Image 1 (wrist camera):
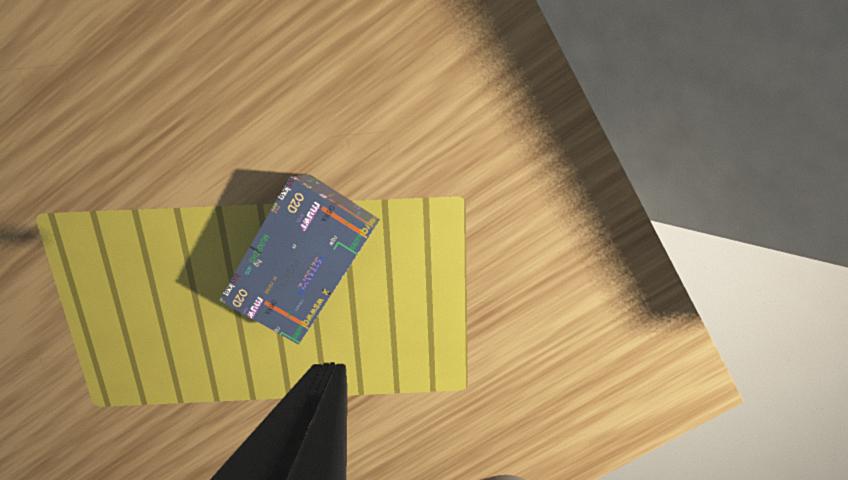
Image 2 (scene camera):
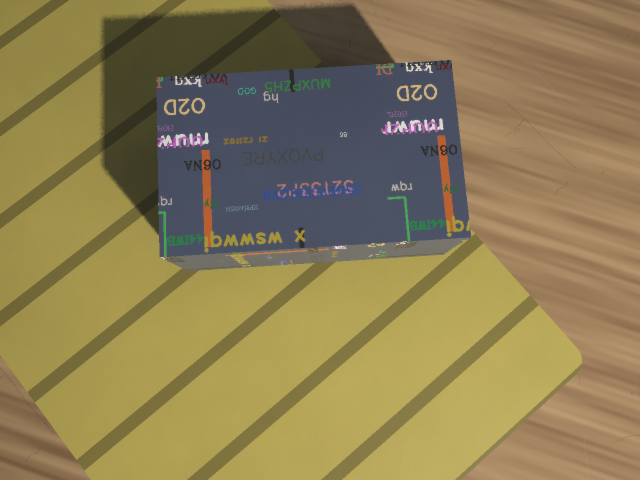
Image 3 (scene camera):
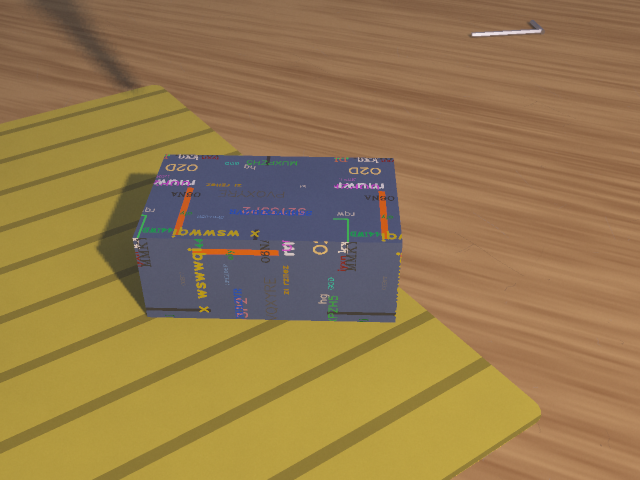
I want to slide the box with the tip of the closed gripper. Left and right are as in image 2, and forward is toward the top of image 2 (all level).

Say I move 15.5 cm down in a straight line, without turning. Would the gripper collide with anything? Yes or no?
No
